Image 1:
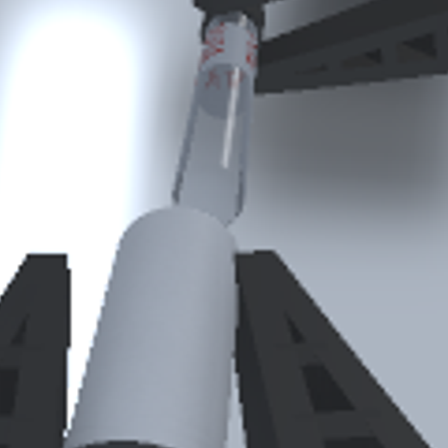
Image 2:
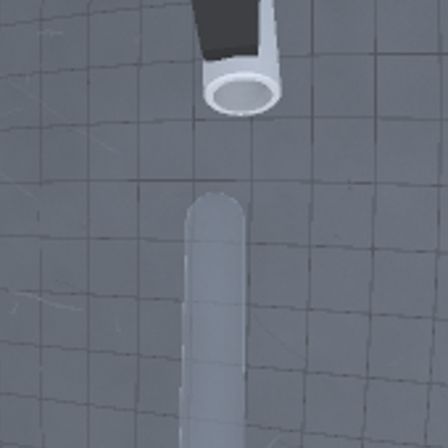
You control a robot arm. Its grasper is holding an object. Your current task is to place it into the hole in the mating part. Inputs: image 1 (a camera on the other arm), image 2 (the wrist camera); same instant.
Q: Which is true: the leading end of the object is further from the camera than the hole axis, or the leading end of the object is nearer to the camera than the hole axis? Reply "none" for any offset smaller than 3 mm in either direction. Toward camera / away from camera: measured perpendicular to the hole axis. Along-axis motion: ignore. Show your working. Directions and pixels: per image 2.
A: Image 2: tip at [215, 196], hole at [242, 96]
Image 1: tip at [206, 211], hole at [178, 258]
Let g be the gap along the axis, d the offset away from image 2's camera, and s the offset to the right in image 2
s ≈ -4.9 mm
In image 2 it looks 14.9 mm out along the axis: 0.84 g + 0.55 d + 0.01 s = 14.9
In image 1 it looks 2.3 mm across the axis (right is positive): -0.98 d - 0.21 s = 2.3
Solving: g = 18.6 mm, d = -1.3 mm
Answer: none
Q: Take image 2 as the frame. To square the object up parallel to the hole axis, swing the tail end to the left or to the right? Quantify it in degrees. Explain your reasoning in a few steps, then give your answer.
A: Tip at [215, 196]
30 mm back along its center line: [212, 392]
If it were straight, that would be at [221, 392]
The difference has a component of 8.9 px to the left
At about 7.2 px/mm, that's 8.9 / 7.2 = 1.2 mm
Its tail end leans asin(1.2 / 30) = 2° that way, so its tip points to the right
Answer: Right, 2 deg
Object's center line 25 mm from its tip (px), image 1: [218, 130]
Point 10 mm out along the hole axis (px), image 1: [186, 211]
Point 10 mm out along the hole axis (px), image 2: [245, 149]
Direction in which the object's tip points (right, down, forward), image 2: [0.04, -0.96, 0.28]
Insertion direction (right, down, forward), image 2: [0.00, -0.96, 0.28]
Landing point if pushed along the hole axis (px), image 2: [212, 93]
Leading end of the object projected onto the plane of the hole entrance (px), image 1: [194, 298]
